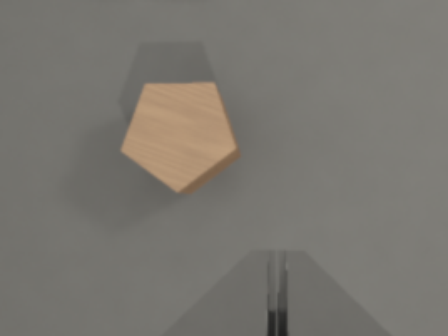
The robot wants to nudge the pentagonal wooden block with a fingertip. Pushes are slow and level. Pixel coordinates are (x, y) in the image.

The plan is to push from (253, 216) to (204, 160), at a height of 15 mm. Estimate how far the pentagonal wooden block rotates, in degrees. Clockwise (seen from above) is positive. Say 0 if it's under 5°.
0
